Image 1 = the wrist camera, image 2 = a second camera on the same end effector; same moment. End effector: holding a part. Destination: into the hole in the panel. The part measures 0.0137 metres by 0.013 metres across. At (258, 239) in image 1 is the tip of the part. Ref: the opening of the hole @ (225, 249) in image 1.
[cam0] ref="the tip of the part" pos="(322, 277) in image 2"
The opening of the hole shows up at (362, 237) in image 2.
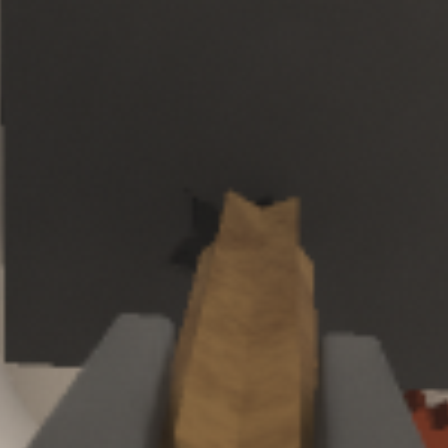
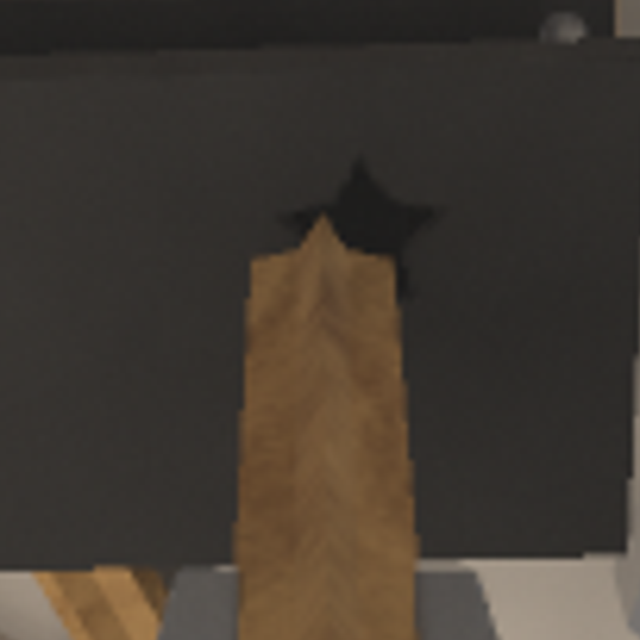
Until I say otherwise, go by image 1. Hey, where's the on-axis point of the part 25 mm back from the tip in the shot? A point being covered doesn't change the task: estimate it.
(252, 297)
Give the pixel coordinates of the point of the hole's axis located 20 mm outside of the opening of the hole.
(217, 304)
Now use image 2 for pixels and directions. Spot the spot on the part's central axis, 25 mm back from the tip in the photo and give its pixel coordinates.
(323, 408)
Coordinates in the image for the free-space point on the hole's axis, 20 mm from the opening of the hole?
(366, 323)
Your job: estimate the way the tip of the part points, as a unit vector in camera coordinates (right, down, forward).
[0.00, -0.52, 0.85]
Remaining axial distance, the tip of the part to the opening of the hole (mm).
3 mm
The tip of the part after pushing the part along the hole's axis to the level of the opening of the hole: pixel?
(322, 263)
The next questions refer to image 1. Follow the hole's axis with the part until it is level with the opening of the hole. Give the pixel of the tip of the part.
(259, 231)
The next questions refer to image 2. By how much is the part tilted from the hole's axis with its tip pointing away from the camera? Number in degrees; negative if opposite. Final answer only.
-3.6
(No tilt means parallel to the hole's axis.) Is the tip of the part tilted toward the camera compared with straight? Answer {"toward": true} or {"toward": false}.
{"toward": true}
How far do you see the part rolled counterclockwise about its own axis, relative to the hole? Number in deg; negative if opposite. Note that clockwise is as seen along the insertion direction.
-1.8
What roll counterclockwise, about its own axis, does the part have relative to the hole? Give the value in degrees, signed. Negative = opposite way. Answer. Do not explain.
-1.8
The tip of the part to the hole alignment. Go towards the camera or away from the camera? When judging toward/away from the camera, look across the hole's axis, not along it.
towards
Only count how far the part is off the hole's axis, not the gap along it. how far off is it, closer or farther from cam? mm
farther, 3 mm
